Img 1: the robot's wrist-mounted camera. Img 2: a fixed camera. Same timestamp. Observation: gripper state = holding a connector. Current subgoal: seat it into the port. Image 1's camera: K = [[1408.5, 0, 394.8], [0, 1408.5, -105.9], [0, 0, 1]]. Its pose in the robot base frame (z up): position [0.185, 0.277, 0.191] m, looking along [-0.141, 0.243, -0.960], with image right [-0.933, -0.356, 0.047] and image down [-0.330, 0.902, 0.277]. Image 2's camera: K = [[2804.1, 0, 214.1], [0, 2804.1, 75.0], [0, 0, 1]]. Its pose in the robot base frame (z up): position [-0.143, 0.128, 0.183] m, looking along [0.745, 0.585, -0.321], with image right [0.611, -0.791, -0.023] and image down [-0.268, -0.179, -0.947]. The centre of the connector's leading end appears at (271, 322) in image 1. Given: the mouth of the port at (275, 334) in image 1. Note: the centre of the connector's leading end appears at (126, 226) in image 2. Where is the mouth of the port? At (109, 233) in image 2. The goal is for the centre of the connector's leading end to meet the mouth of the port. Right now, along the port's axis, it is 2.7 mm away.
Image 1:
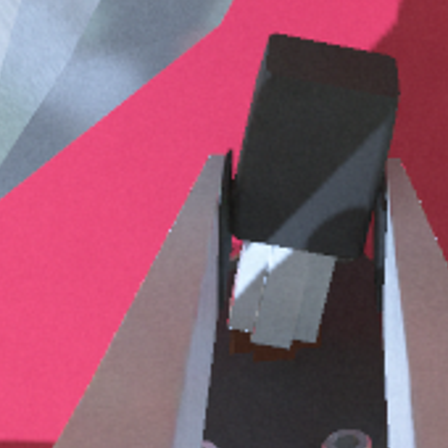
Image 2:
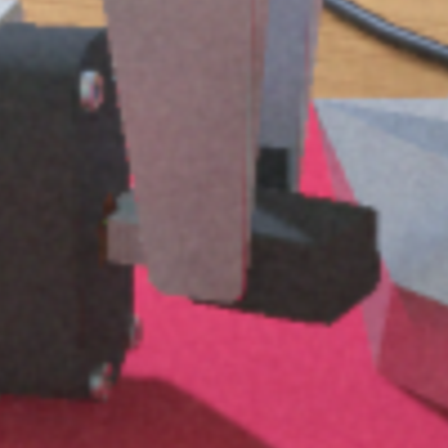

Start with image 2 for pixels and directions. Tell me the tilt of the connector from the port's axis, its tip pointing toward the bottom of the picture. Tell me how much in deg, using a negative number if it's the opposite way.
-5
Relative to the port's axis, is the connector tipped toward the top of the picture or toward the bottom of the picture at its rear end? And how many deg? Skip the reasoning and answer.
down, 5°
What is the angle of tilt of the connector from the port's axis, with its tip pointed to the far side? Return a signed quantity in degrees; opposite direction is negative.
15
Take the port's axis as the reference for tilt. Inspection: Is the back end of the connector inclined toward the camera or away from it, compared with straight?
The back end is inclined 15° toward the camera.
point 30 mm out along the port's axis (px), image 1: (257, 130)
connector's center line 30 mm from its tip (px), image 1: (319, 120)
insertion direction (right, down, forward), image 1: [0.06, 0.96, 0.28]
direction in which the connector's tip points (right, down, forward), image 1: [-0.23, 0.93, 0.28]
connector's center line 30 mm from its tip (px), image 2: (303, 258)
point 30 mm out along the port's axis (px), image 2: (305, 246)
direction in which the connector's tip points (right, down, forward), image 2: [-0.87, -0.12, 0.48]
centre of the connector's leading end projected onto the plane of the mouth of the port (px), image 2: (109, 225)
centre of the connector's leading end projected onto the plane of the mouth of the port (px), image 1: (273, 339)
